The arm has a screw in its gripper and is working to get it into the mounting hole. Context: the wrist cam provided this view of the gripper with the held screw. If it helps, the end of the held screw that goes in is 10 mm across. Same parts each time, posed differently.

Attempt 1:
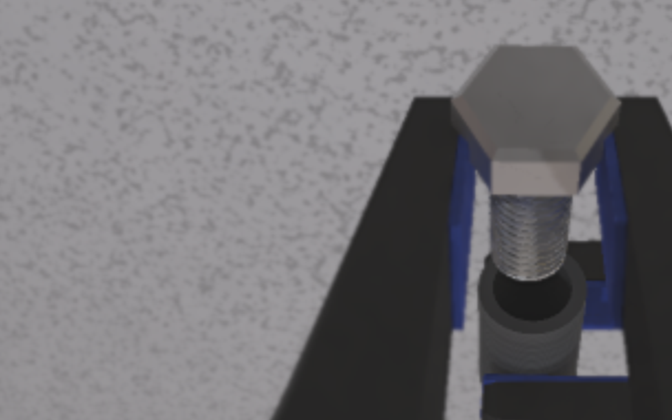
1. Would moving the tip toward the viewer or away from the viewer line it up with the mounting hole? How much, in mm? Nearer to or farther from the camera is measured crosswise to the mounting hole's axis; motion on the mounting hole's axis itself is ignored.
1.4 mm toward
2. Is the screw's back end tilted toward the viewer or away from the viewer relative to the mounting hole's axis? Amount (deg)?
4° toward
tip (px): (528, 248)
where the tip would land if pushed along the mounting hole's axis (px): (527, 278)

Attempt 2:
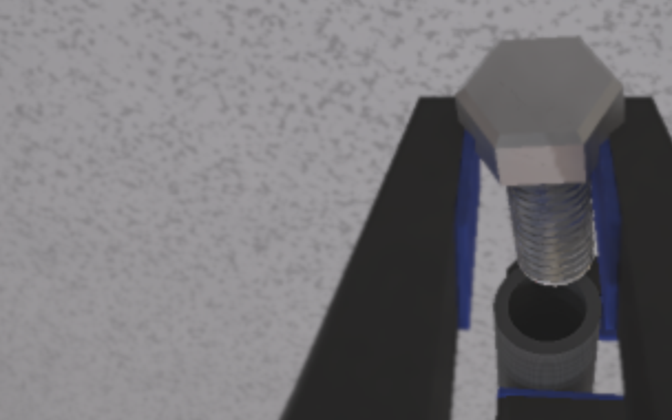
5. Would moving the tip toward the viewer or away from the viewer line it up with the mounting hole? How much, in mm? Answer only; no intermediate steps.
2.0 mm toward
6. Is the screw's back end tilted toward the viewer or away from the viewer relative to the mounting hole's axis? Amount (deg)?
4° away
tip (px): (555, 255)
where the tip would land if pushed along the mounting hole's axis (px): (554, 293)

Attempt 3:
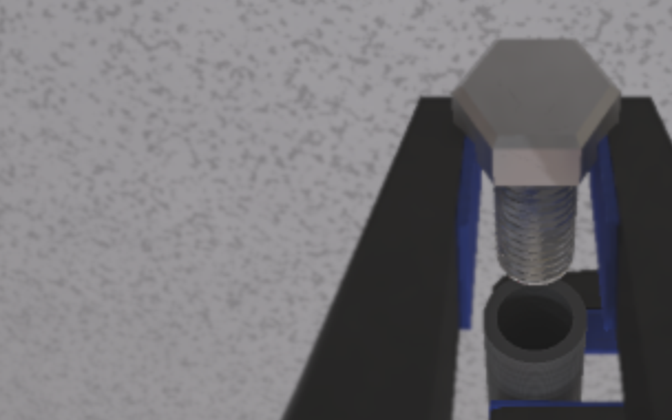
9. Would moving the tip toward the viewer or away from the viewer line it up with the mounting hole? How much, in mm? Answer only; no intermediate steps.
0.0 mm
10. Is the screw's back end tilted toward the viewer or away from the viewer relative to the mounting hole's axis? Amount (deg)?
0°
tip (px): (535, 254)
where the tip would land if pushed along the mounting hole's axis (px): (534, 317)

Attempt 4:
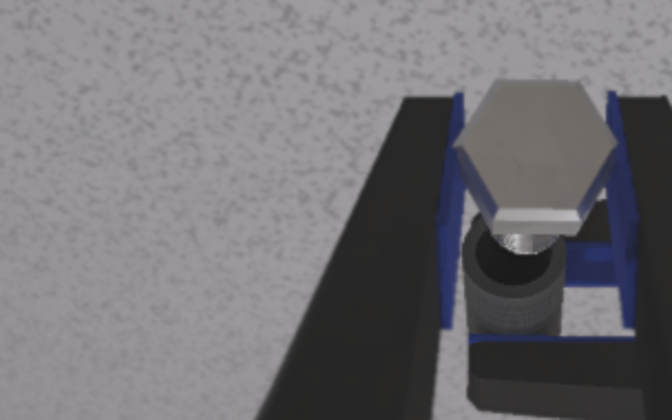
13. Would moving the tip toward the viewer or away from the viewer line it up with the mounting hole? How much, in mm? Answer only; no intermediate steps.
0.4 mm toward
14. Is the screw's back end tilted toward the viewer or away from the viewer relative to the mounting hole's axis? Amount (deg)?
17° toward
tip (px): (525, 218)
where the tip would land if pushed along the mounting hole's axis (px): (525, 249)

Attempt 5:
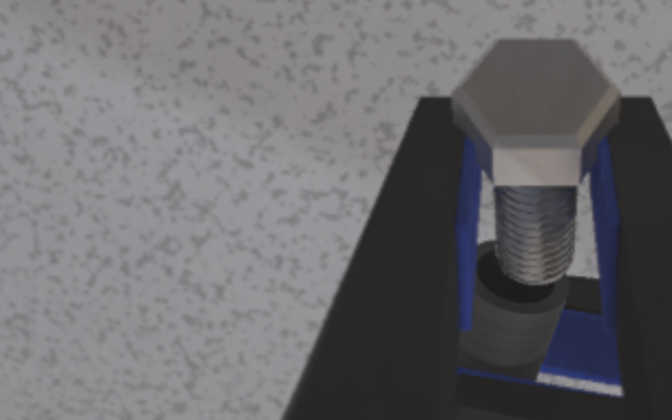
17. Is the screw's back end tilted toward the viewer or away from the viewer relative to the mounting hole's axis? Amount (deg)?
19° toward
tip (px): (535, 254)
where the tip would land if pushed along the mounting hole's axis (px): (527, 278)
